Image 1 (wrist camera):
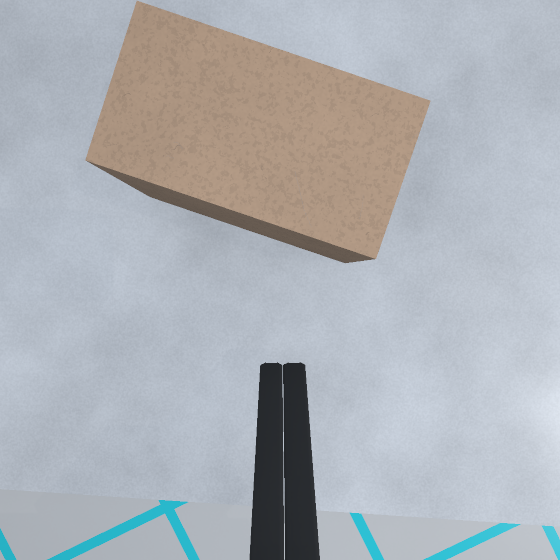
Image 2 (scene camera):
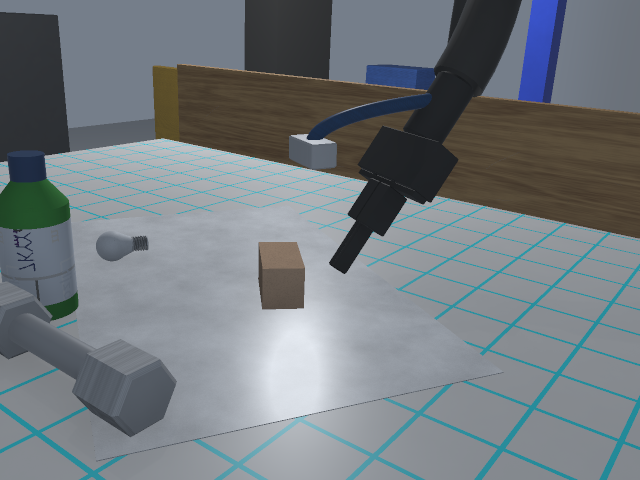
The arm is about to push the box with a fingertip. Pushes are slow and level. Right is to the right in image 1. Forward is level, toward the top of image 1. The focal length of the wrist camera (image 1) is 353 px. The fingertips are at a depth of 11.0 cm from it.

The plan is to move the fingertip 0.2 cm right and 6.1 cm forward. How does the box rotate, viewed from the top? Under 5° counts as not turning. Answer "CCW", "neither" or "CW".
CCW

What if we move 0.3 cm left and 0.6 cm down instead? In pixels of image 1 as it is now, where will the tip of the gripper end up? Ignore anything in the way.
(272, 372)

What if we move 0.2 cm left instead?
(277, 377)

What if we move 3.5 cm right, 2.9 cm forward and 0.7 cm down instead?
(388, 285)

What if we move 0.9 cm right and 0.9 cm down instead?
(310, 370)
